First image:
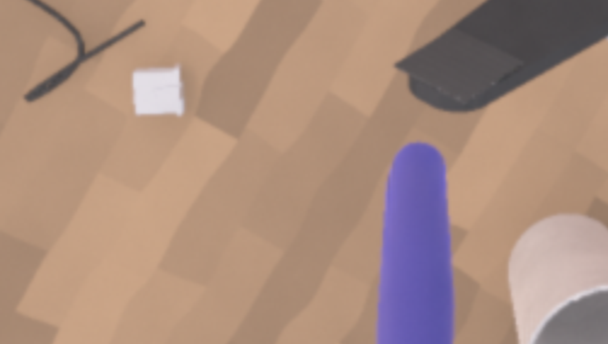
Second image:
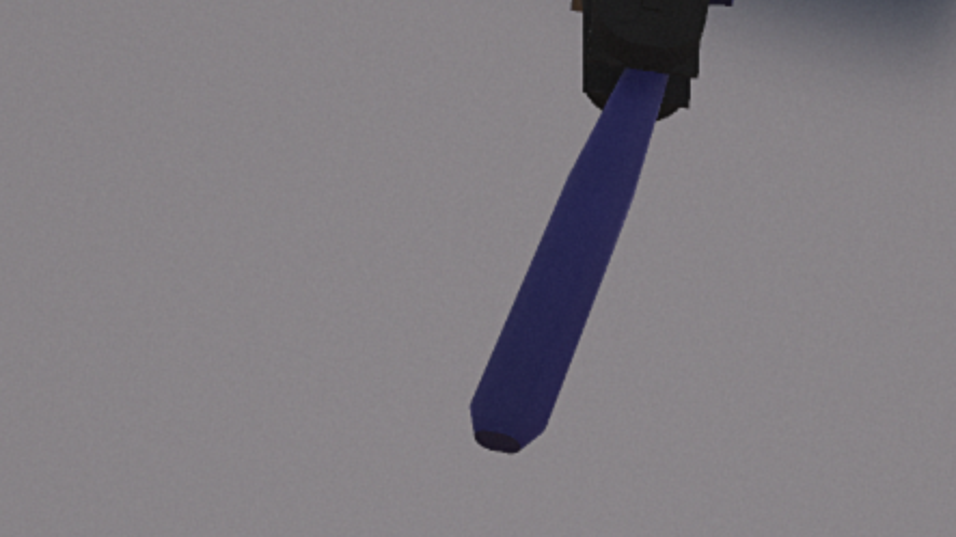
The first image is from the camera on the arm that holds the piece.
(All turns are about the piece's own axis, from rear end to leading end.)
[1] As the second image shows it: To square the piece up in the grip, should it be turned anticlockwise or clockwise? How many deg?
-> 17° clockwise
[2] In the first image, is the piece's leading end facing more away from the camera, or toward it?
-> Away
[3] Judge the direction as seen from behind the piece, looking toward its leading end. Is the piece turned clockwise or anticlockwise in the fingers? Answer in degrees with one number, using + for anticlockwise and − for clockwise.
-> -17
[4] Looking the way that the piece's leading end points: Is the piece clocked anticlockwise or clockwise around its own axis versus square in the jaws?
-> Clockwise
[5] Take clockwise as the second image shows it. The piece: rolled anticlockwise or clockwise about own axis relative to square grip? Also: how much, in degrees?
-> 17° anticlockwise
